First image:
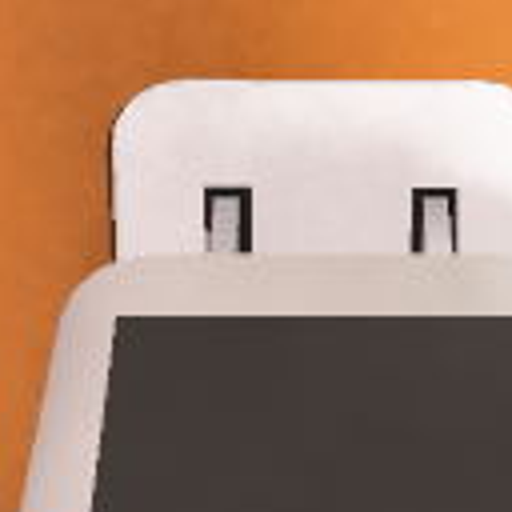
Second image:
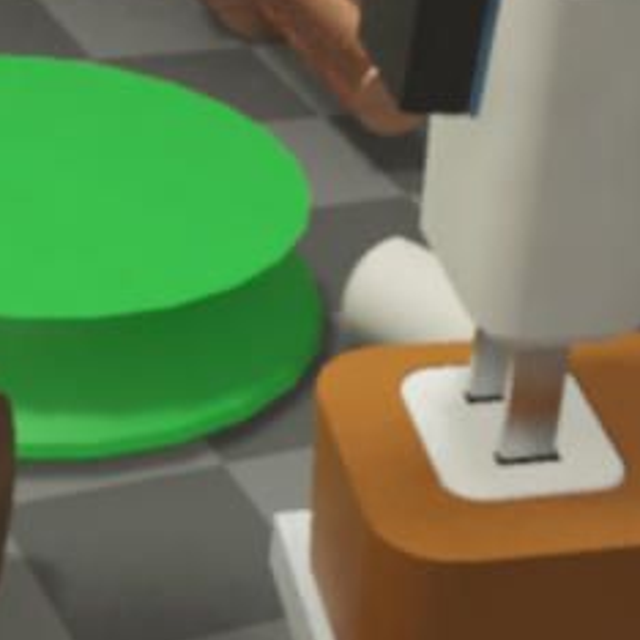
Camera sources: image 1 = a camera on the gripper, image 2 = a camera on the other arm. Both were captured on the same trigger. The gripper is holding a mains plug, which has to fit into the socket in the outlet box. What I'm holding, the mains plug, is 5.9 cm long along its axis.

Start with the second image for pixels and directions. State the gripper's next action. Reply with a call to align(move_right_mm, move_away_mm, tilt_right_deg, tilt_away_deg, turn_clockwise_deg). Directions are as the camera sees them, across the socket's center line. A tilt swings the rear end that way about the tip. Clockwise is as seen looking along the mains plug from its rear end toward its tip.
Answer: align(0.2, 0.1, 0, 0, 0)
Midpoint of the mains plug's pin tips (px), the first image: (331, 240)
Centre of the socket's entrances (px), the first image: (331, 242)
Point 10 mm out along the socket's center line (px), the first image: (329, 321)
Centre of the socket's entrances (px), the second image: (511, 425)
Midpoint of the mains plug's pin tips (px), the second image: (509, 424)
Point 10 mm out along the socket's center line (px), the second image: (521, 351)
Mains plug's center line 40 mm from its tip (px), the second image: (555, 95)
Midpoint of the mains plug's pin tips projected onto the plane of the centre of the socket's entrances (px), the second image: (509, 425)
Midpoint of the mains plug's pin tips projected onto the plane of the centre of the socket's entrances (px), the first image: (331, 238)
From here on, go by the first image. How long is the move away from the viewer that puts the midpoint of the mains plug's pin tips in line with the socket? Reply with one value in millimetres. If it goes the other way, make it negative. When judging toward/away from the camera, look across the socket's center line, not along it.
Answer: 0.3
